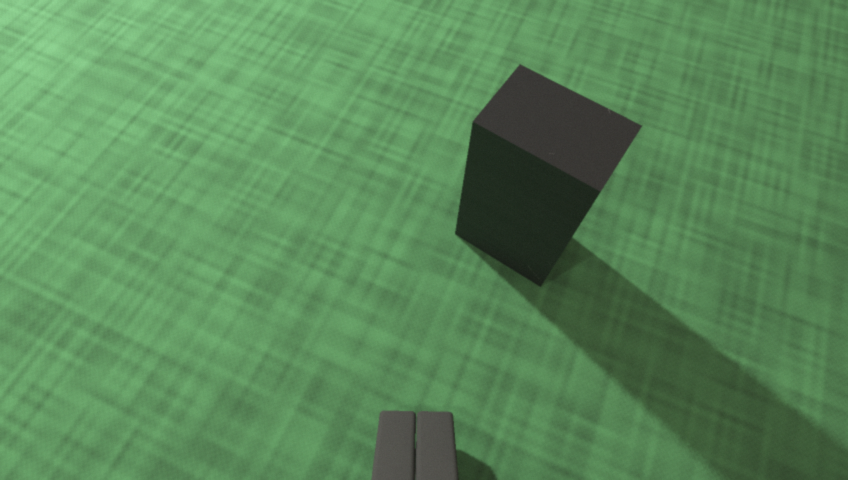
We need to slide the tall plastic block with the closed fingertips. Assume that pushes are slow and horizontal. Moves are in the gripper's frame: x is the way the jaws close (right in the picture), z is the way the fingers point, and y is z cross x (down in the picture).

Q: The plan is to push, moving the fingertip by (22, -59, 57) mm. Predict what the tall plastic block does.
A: It slides, and turns clockwise by about 50° (seen from above).
